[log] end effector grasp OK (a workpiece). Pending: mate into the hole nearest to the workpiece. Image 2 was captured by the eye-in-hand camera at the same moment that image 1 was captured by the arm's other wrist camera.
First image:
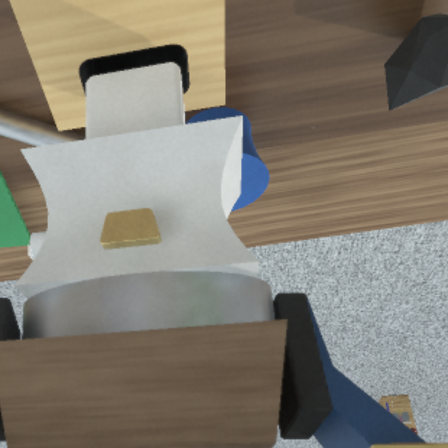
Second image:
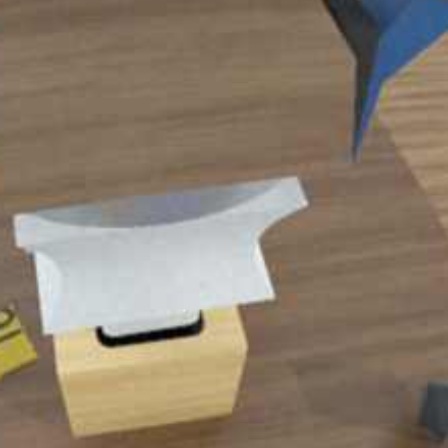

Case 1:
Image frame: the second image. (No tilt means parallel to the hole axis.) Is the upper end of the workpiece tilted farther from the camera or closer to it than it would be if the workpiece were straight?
closer
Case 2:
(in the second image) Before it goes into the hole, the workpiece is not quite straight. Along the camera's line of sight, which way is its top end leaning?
Toward the camera
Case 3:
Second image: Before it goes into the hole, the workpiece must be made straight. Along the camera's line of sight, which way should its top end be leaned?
Away from the camera
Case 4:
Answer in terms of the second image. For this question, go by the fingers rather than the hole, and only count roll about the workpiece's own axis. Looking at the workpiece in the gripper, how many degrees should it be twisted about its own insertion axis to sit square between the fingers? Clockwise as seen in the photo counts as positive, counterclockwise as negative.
10°
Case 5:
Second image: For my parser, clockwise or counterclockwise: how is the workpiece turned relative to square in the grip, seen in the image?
counterclockwise
